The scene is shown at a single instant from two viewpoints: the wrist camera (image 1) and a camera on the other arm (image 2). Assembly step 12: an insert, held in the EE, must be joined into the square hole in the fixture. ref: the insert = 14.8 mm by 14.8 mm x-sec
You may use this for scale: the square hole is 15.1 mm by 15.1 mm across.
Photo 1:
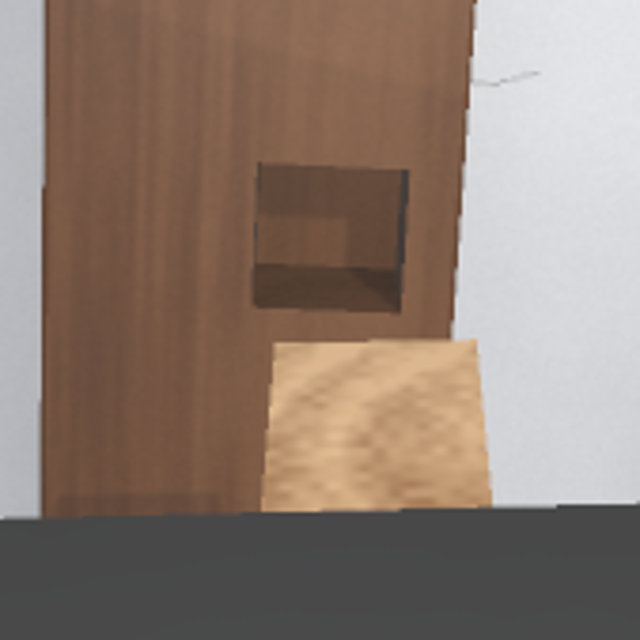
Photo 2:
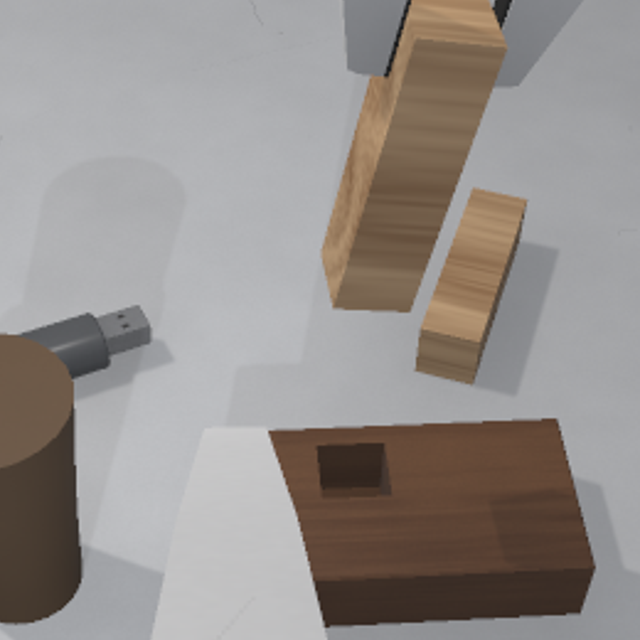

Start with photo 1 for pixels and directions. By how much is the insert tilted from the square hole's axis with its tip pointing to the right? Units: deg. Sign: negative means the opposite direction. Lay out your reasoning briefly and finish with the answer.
Tip at (377, 426)
10 mm back along its center line: (378, 500)
If it were straight, that would be at (382, 478)
The difference has a component of 4.8 px to the left
At about 14.15 px/mm, that's 4.8 / 14.15 = 0.3 mm
Its rear end leans asin(0.3 / 10) = 2° that way, so its tip points to the right
Answer: +2
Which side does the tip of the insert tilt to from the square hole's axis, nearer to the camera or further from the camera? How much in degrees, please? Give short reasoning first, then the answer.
Tip at (377, 426)
10 mm back along its center line: (378, 500)
If it were straight, that would be at (382, 478)
The difference has a component of 23.3 px further from the camera
At about 12.96 px/mm, that's 23.3 / 12.96 = 1.8 mm
Its rear end leans asin(1.8 / 10) = 10° that way, so its tip points nearer to the camera
Answer: 10° nearer
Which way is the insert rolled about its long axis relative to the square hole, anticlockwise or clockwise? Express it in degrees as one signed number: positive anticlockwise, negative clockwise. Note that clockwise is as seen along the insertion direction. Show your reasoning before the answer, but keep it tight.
Across its tip, its midline runs from (279, 428) to (476, 424)
Matched to the square hole, that would run from (279, 422) to (475, 430)
So it's rolled about 4° anticlockwise
Answer: +4
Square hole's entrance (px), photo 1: (330, 239)
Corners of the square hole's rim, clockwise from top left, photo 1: (257, 162), (410, 170), (401, 313), (251, 307)
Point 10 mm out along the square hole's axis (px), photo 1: (330, 268)
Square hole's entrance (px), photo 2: (353, 470)
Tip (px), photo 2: (364, 282)
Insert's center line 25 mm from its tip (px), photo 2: (399, 176)
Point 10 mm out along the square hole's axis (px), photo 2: (356, 439)
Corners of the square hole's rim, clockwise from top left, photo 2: (316, 445), (384, 442), (392, 495), (321, 499)
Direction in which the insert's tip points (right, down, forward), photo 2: [-0.21, 0.61, 0.77]
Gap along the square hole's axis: 51.2 mm
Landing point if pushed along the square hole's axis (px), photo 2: (351, 458)
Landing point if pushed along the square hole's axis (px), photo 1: (362, 239)
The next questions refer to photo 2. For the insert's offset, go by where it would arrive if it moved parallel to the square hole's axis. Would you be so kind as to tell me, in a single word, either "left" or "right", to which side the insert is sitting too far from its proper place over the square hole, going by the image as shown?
left
